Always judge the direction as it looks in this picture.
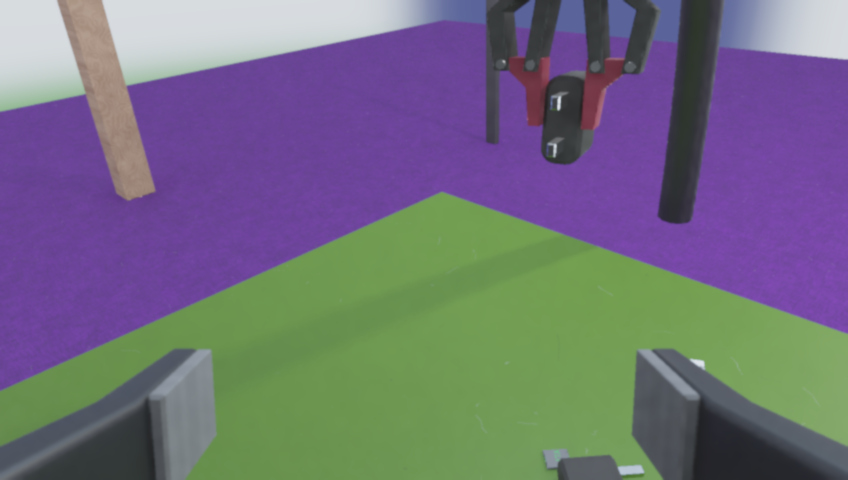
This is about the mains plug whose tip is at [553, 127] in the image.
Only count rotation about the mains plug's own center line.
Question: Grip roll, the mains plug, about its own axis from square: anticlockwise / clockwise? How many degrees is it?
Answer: Clockwise, 1.3 deg

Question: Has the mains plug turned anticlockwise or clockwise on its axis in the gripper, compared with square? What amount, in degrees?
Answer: Clockwise, 1.3 deg
